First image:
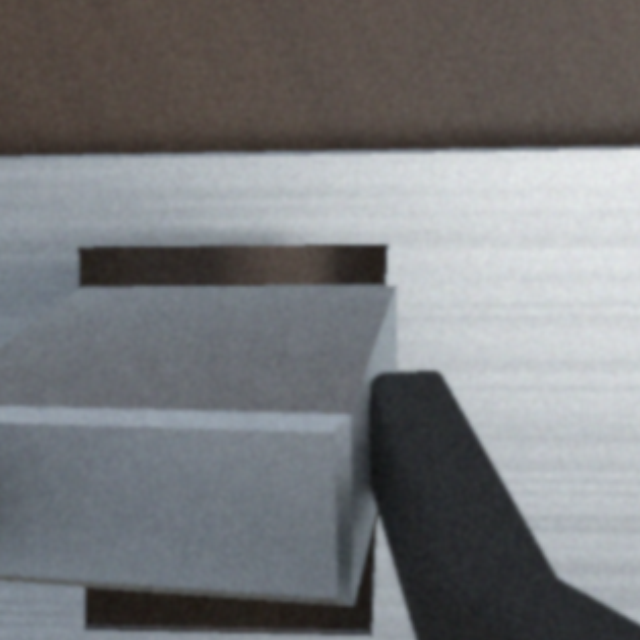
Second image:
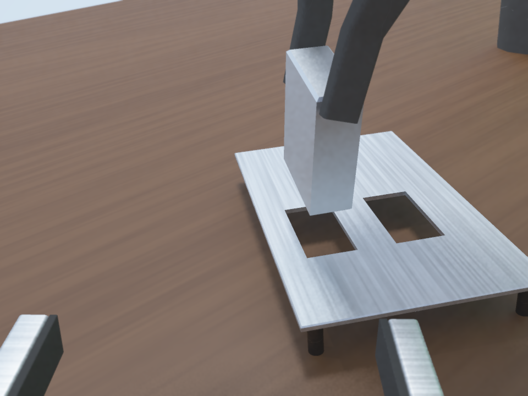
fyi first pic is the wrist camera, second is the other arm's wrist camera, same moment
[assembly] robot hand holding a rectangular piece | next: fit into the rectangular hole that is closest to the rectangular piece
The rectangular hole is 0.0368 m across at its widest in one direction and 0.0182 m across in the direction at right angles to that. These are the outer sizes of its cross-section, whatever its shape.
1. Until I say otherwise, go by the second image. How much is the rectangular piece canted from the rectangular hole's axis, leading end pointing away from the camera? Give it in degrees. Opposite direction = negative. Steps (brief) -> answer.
If it were straight, the rectangular piece would be seen about 64° from end-on
It's seen about 52° from end-on
Its tail end leans 64 - 52 = 12° toward the camera, so its leading end points away from the camera
Final answer: +12
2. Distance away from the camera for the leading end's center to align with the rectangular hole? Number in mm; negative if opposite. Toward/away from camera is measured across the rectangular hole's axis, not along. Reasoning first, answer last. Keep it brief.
The second image: leading end at [315, 184], rectangular hole at [318, 228]
The first image: leading end at [237, 351], rectangular hole at [230, 319]
Let g be the gap along the axis, d the offset away from the second image's camera, and s the offset to the right in the second image
s ≈ -0.4 mm
In the second image it looks 15.8 mm out along the axis: 0.87 g + 0.5 d = 15.8
In the first image it looks 0.1 mm across the axis (right is positive): 0.91 d - 0.42 s = 0.1
Solving: g = 18.2 mm, d = -0.1 mm
Final answer: +0.1
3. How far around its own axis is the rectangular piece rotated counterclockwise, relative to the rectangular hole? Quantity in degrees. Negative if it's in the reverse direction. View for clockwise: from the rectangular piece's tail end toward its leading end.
+3
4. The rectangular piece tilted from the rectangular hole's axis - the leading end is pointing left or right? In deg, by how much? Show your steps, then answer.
Leading end at [315, 184]
30 mm back along its center line: [320, 112]
If it were straight, that would be at [312, 104]
The difference has a component of 7.5 px right
At about 3.02 px/mm, that's 7.5 / 3.02 = 2.5 mm
Its tail end leans asin(2.5 / 30) = 5° that way, so its leading end points left
Final answer: 5 degrees left
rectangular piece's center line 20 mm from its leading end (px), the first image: [197, 406]
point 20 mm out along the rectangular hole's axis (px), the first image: [237, 359]
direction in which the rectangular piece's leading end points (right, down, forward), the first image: [0.32, -0.27, 0.91]
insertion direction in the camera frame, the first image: [0.10, -0.25, 0.96]
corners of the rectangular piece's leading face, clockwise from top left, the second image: [286, 162], [319, 157], [347, 209], [311, 215]
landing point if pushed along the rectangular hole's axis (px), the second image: [317, 228]
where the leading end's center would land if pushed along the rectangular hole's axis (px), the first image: [230, 316]
